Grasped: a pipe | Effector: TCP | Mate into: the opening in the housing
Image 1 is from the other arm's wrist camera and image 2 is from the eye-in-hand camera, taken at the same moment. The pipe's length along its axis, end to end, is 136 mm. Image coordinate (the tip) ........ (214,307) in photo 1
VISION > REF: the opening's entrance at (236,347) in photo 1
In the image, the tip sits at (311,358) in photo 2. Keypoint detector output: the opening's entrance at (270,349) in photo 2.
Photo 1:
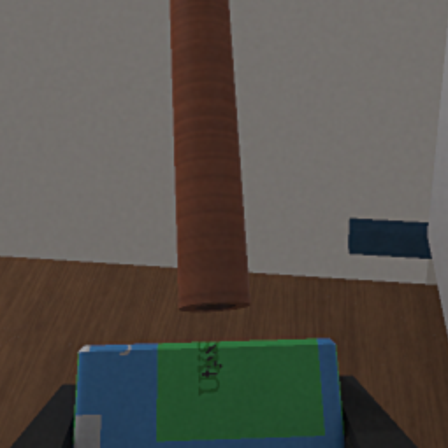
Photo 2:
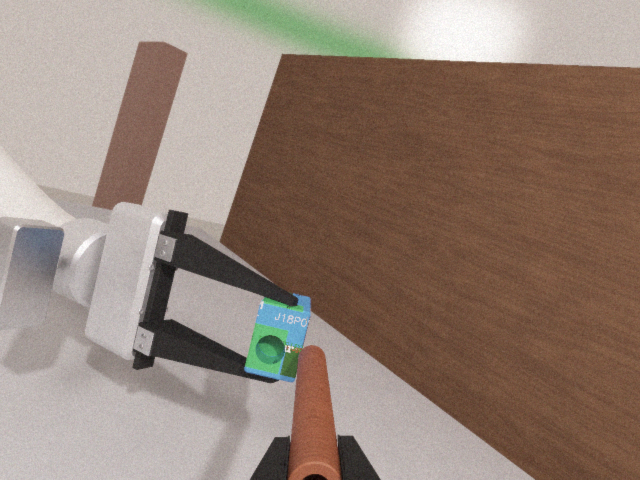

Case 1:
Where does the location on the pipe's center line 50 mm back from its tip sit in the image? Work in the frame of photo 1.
(204,103)
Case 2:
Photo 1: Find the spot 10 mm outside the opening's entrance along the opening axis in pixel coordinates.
(234,292)
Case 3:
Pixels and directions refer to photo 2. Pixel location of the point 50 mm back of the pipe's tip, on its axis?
(312,387)
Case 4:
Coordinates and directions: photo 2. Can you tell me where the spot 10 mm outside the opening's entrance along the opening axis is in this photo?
(268,354)
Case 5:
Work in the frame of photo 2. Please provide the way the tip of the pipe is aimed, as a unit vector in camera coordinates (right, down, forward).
[-0.02, -0.01, 1.00]
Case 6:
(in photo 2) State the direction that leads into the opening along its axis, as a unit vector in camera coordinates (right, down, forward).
[-0.02, -0.04, 1.00]
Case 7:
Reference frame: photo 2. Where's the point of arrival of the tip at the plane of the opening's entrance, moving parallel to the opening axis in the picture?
(311,353)
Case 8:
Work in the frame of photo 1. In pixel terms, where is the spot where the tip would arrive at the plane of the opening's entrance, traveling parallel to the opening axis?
(215,358)
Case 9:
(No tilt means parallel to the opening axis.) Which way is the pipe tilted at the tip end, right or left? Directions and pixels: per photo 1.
Right
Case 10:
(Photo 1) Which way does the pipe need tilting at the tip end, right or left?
Left
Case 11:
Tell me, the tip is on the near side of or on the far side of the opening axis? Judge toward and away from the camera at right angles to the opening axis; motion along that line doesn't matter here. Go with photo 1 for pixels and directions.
Far side
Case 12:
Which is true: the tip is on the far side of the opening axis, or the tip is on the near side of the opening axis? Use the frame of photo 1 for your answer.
Far side
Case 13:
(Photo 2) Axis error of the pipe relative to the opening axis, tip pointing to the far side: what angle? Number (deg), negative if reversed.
+2
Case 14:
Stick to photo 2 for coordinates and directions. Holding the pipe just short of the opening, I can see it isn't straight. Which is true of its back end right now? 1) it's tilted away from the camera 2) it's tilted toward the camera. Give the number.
2
